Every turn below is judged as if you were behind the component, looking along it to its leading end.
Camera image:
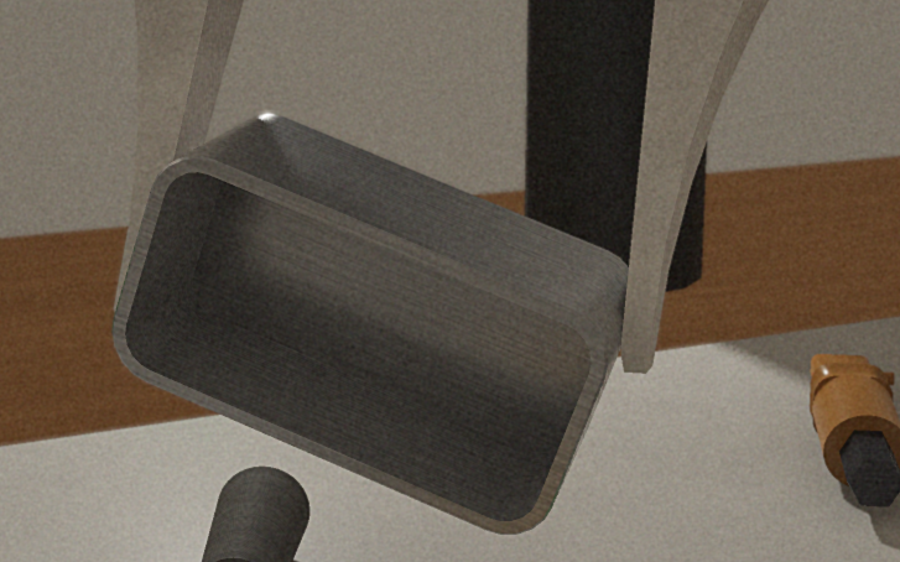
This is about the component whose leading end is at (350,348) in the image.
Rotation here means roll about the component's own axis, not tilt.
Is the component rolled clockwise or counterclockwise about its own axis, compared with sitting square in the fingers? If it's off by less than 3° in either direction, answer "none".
counterclockwise

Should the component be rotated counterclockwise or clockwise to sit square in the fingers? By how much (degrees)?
20° clockwise
